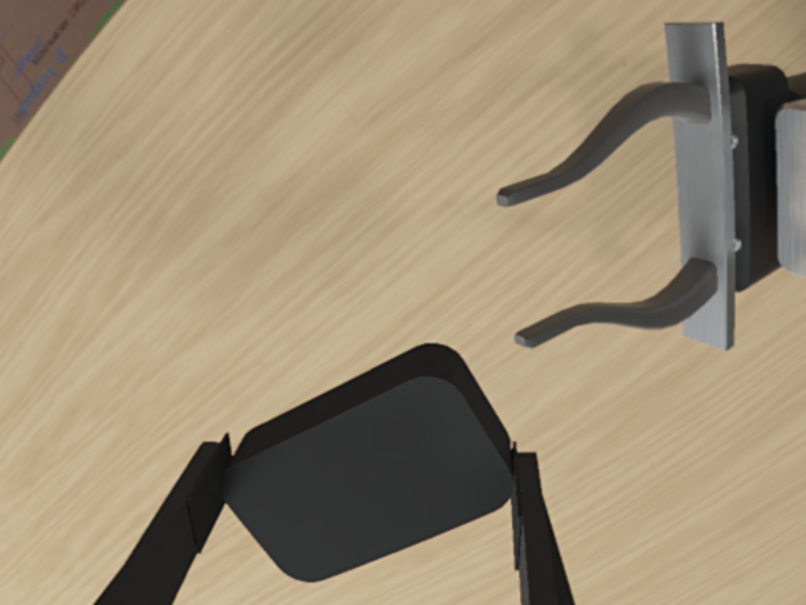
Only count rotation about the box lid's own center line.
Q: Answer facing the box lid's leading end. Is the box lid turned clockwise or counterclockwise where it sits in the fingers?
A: clockwise
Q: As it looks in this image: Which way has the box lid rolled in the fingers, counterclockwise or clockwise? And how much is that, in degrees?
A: counterclockwise, 29 deg
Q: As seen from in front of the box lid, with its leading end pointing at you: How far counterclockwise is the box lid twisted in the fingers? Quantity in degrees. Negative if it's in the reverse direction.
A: -29
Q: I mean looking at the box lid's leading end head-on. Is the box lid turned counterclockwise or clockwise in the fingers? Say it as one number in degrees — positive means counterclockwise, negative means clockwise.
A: -29
